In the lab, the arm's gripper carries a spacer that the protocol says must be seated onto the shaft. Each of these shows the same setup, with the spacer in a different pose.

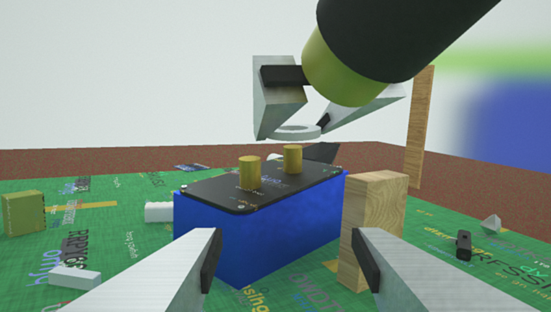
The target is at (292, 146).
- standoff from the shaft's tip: 9.4 mm

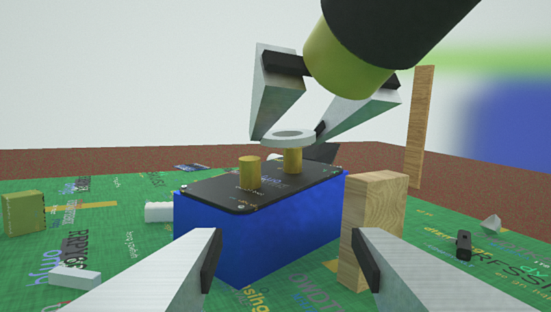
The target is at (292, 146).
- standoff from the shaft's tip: 4.9 mm

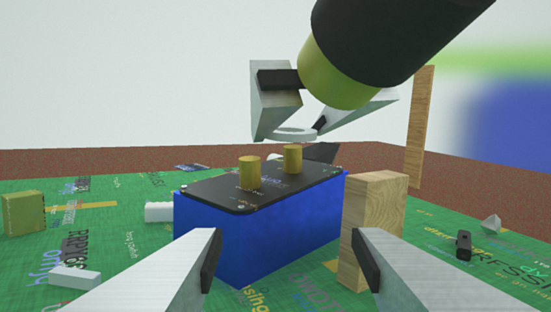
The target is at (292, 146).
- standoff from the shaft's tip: 6.9 mm

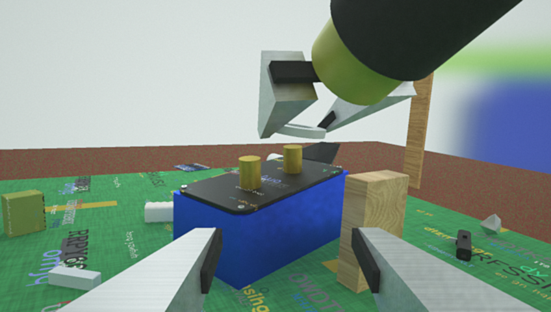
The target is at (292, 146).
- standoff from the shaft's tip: 12.2 mm

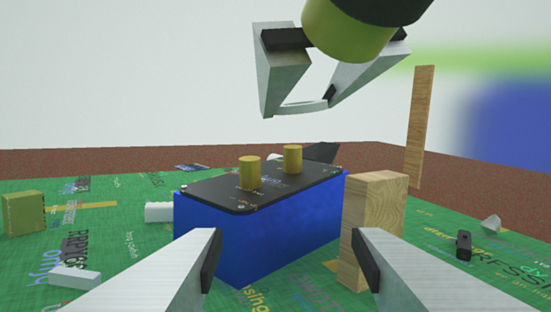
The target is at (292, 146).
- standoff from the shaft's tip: 30.1 mm

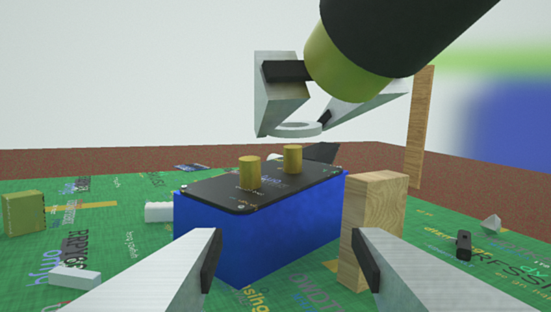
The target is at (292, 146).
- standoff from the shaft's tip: 12.5 mm

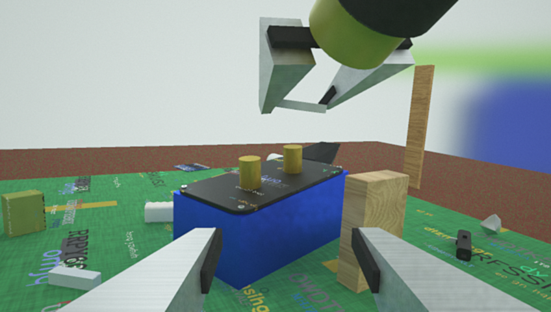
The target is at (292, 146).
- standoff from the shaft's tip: 31.6 mm

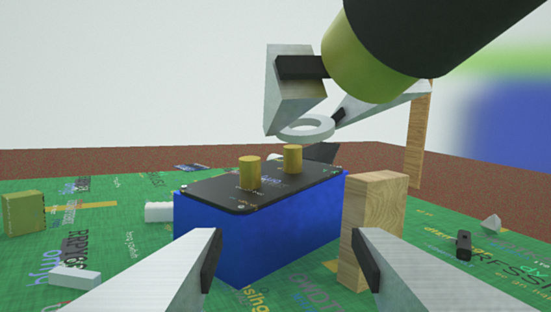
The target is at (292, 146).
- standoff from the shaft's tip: 15.9 mm
